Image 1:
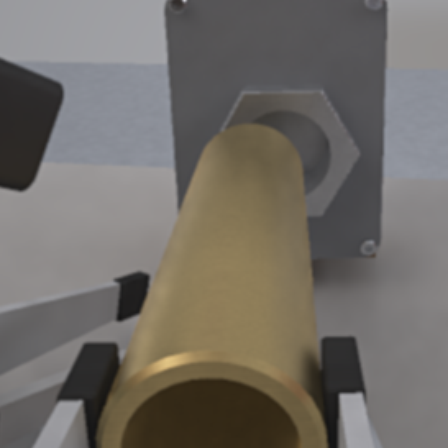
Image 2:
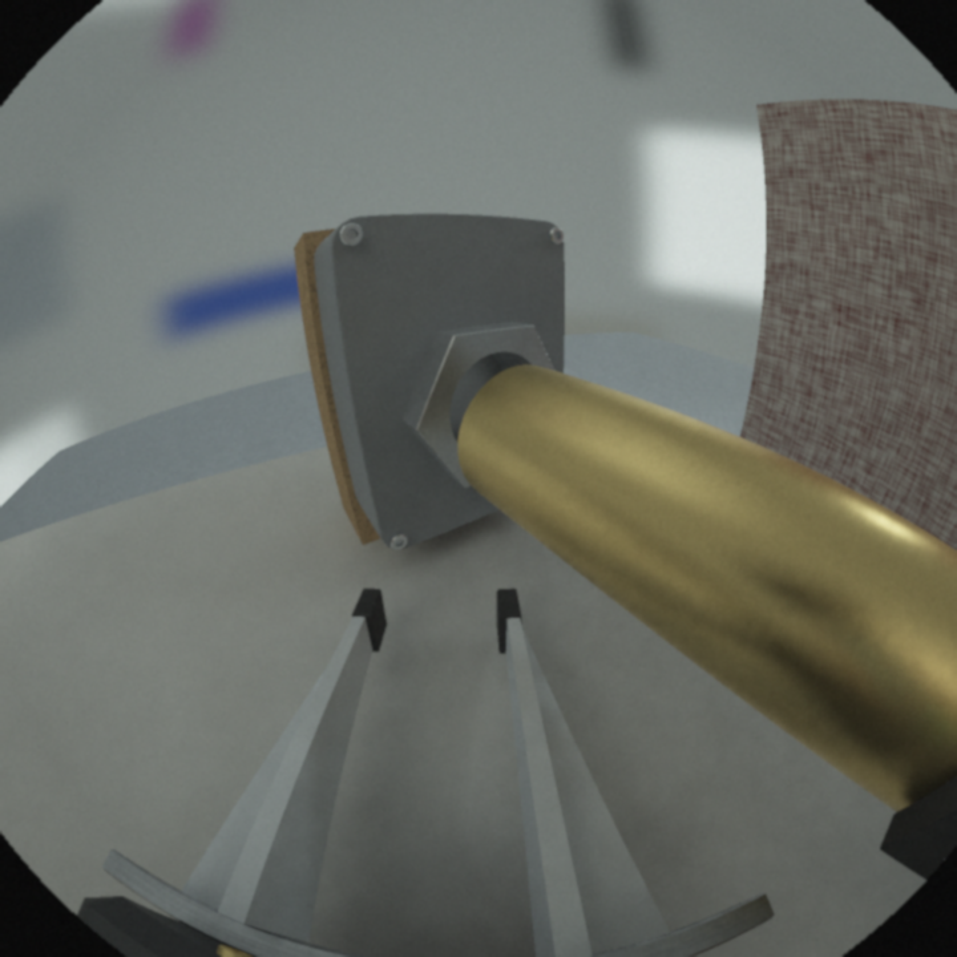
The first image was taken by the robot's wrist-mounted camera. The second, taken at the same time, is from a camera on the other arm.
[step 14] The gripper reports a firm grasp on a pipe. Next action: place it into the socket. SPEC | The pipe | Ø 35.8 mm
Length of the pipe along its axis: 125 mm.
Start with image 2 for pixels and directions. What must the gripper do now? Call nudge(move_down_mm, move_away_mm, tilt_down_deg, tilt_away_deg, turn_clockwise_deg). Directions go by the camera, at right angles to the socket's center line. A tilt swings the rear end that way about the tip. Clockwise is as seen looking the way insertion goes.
nudge(-4.5, 10.8, 0, 0, 0)
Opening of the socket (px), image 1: (283, 156)
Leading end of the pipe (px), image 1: (250, 174)
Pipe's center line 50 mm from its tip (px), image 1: (241, 239)
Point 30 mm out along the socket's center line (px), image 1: (284, 185)
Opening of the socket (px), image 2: (499, 407)
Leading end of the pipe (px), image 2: (519, 434)
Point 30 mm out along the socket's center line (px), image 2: (564, 437)
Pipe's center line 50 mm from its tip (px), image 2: (692, 530)
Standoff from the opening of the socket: 25.1 mm
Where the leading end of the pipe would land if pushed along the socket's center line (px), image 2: (468, 408)
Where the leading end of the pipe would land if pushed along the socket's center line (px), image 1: (253, 151)

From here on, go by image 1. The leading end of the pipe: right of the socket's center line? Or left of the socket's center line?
Left

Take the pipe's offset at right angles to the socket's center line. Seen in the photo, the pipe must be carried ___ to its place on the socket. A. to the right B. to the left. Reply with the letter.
A

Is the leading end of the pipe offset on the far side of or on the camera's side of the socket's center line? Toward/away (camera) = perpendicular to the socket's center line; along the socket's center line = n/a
Camera's side
